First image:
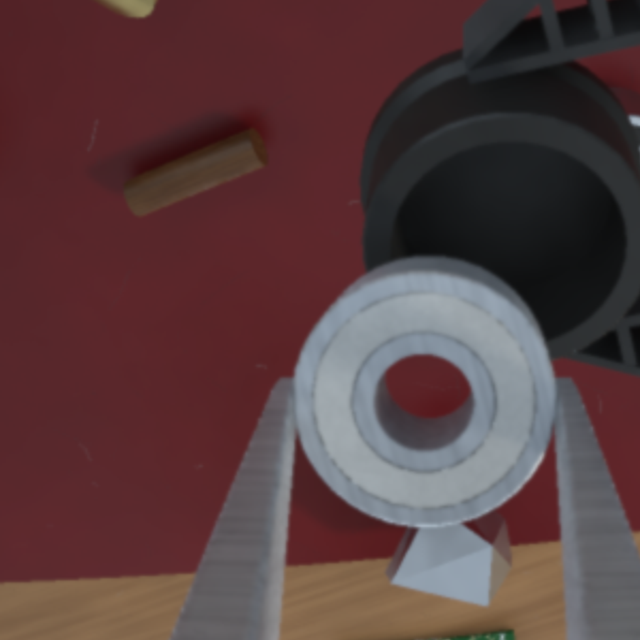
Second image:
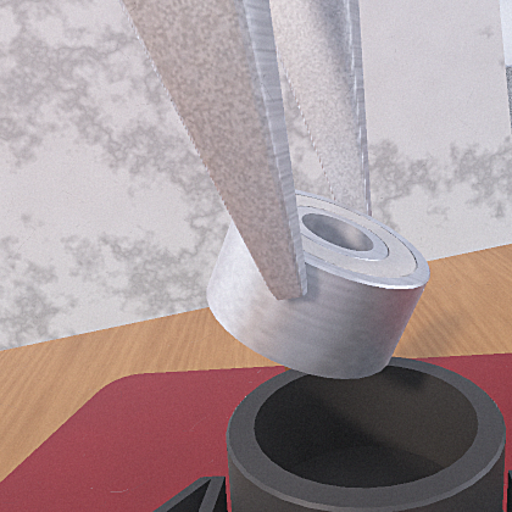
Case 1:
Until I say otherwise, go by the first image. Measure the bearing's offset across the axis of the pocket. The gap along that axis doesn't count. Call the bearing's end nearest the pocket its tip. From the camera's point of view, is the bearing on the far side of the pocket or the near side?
The far side

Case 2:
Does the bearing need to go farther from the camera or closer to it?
Closer to the camera, by 12 mm.

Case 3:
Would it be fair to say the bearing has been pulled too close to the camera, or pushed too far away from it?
pushed

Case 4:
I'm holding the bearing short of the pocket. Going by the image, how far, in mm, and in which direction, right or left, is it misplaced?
11 mm, left

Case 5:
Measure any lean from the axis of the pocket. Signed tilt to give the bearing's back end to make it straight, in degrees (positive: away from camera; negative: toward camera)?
+24°
